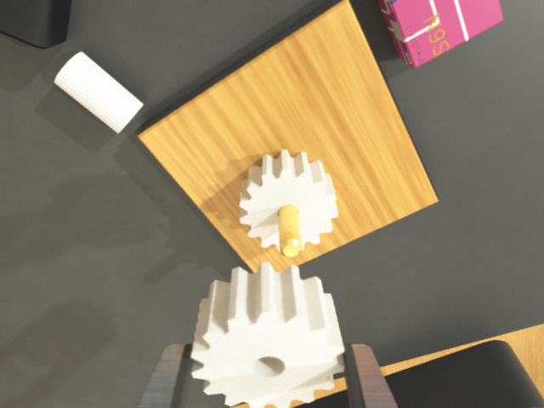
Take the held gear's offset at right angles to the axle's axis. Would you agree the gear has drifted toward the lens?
No

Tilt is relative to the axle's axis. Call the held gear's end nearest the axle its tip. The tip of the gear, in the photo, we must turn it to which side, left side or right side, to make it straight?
right

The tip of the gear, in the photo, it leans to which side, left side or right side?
left

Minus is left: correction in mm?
8.1 mm
